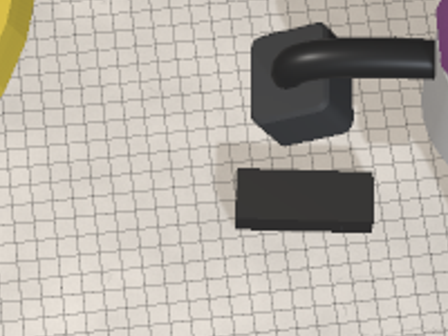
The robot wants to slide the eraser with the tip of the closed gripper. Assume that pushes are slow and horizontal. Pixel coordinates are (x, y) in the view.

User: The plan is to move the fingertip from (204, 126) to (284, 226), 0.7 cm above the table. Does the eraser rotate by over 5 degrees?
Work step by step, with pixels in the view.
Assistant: In the view, it goes mostly down.
The center of mass is at (304, 200).
The push's line passes left of the center of mass.
Pushing down, left of the center of mass, turns it counterclockwise.
Answer: Yes
